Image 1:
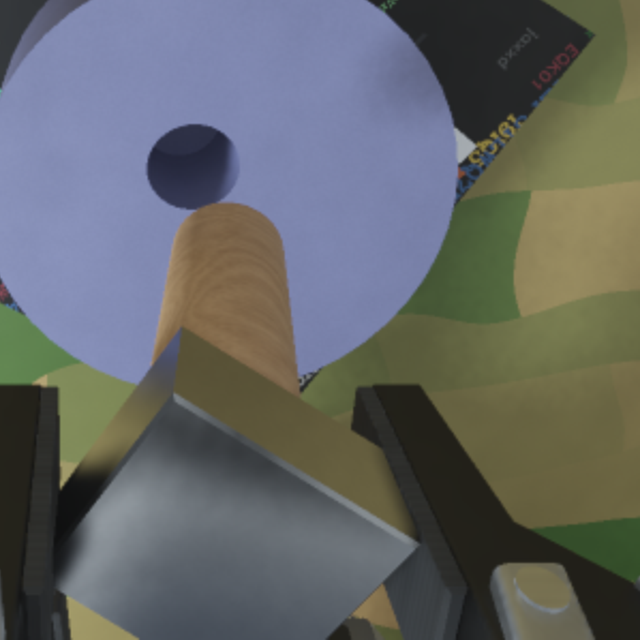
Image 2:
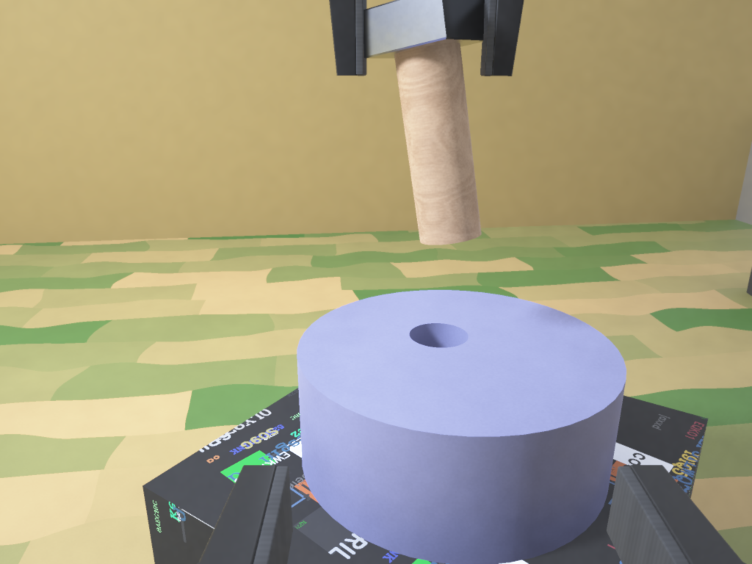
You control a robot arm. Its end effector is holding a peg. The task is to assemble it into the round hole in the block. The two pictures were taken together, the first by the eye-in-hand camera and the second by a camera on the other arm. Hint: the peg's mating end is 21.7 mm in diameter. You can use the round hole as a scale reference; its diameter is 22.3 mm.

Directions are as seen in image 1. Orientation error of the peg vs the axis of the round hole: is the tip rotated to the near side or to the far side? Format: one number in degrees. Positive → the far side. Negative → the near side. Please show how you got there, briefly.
Tip at [227, 253]
50 mm back along its center line: [222, 409]
If it were straight, that would be at [279, 432]
The difference has a component of 31.6 px to the near side
At about 5.75 px/mm, that's 31.6 / 5.75 = 5.5 mm
Its rear end leans asin(5.5 / 50) = 6° that way, so its tip points to the far side
Final answer: 6
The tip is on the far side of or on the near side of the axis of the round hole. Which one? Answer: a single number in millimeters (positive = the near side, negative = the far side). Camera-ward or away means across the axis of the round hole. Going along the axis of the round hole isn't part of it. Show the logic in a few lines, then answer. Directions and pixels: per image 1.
Image 1: tip at [227, 253], round hole at [193, 167]
Image 2: tip at [450, 237], round hole at [438, 334]
Let g be the gap along the axis, d the offset away from image 1's camera, and s the offset to the right in image 1
s ≈ 2.2 mm
In image 1 it looks 17.9 mm out along the axis: 0.42 g + 0.91 d - 0.01 s = 17.9
In image 2 it looks 34.6 mm out along the axis: 0.91 g - 0.39 d + 0.14 s = 34.6
Solving: g = 38.5 mm, d = 1.9 mm
Final answer: -1.9
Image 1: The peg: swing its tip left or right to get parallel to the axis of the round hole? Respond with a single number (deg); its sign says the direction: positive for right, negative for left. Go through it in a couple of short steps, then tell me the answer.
Tip at [227, 253]
50 mm back along its center line: [222, 409]
If it were straight, that would be at [279, 432]
The difference has a component of 48.7 px left
At about 7.18 px/mm, that's 48.7 / 7.18 = 6.8 mm
Its rear end leans asin(6.8 / 50) = 8° that way, so its tip points right
Final answer: -8
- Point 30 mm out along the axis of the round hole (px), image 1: [208, 227]
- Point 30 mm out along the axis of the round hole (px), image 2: [441, 259]
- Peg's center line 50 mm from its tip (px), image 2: [432, 91]
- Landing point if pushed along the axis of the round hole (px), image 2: [446, 336]
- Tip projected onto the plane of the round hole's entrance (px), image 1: [204, 172]
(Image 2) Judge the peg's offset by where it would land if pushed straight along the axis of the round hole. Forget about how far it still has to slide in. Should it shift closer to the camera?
No
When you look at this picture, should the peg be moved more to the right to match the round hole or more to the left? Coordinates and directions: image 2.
left
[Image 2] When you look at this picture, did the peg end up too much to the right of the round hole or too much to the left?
right
